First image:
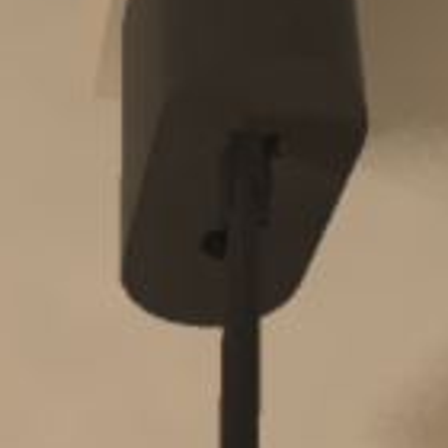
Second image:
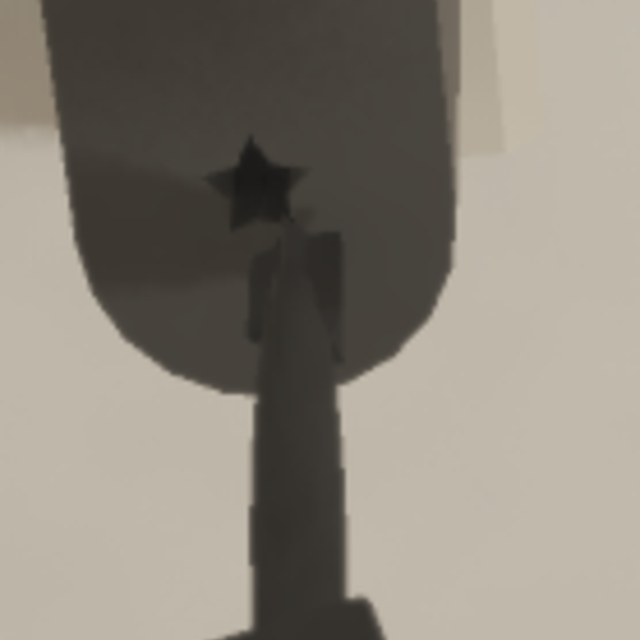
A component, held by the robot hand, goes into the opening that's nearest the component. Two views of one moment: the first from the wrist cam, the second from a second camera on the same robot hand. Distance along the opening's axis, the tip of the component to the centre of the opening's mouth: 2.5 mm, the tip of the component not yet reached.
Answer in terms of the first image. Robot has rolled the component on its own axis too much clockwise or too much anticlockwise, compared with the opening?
anticlockwise
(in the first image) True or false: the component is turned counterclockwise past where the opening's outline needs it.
True
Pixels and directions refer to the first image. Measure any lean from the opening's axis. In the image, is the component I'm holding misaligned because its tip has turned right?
Yes
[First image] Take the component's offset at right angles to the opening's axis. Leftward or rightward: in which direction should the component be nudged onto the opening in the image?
Rightward
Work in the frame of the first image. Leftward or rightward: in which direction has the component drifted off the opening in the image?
Leftward
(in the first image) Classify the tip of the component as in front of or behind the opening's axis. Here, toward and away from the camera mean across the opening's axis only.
In front
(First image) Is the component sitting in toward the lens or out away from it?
in
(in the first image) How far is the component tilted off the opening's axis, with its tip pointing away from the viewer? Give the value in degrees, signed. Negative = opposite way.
1
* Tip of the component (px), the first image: (245,145)
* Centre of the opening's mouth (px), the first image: (259,148)
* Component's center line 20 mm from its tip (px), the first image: (241,319)
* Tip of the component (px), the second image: (300,257)
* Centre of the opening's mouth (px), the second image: (255,190)
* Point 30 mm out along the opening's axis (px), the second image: (199,483)
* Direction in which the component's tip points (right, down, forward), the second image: [-0.02, -0.31, 0.95]
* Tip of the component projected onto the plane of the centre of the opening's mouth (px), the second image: (304,236)
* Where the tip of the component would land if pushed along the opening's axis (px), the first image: (244,124)
